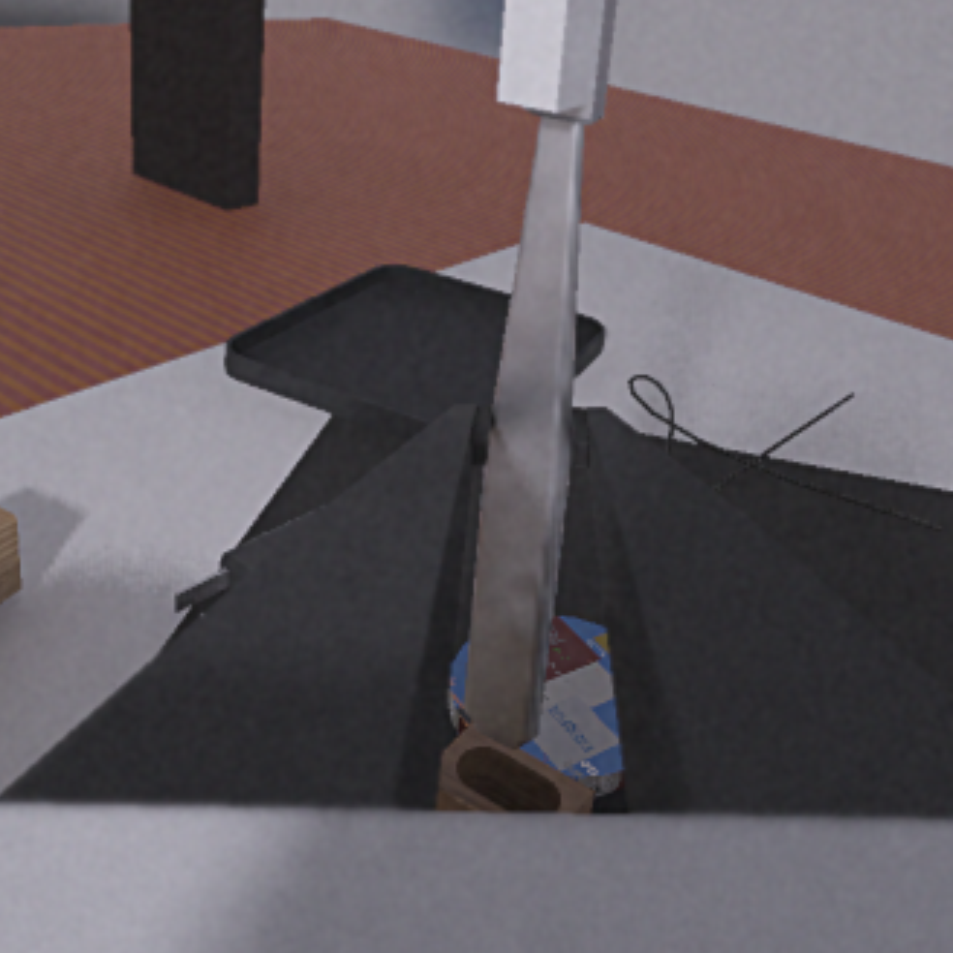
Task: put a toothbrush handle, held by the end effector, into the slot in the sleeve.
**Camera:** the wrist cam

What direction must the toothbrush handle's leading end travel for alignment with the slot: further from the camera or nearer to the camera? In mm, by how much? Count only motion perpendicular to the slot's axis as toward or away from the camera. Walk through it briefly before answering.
Bottom at (498, 735), slot at (508, 782)
Gap along the axis ≈ 9.1 mm
Pushed straight in, it lands at (493, 773)
Its miss has a component of 6.2 px further from the camera
Scale that way ≈ 4.31 px/mm
Offset = 6.2 / 4.31 = 1.4 mm
Answer: 1.4 mm nearer

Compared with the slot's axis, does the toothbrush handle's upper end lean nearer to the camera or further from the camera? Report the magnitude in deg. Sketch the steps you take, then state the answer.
Bottom at (498, 735)
50 mm back along its center line: (523, 495)
If it were straight, that would be at (534, 499)
The difference has a component of 2.7 px further from the camera
At about 3.29 px/mm, that's 2.7 / 3.29 = 0.8 mm
Its upper end leans asin(0.8 / 50) = 1° that way, so its bottom points nearer to the camera
Answer: 1° further

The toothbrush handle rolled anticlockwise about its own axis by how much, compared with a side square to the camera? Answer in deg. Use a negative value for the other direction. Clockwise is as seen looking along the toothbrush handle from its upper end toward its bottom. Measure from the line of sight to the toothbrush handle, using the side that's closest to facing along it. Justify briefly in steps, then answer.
Across its bottom, its midline runs from (477, 725) to (520, 746)
Square to the camera, that would run from (474, 732) to (523, 738)
So it's rolled about 27° clockwise
Answer: -27

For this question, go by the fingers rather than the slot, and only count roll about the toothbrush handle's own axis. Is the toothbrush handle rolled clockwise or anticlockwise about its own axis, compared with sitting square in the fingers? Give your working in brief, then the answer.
Across its bottom, its midline runs from (477, 725) to (520, 746)
Square in the fingers, that would run from (474, 733) to (523, 737)
So it's rolled about 30° clockwise
Answer: Clockwise

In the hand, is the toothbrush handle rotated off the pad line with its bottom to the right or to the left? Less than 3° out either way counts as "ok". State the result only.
Left
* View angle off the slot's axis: 44°
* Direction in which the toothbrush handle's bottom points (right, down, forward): [-0.09, 0.93, 0.35]
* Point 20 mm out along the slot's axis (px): (521, 696)
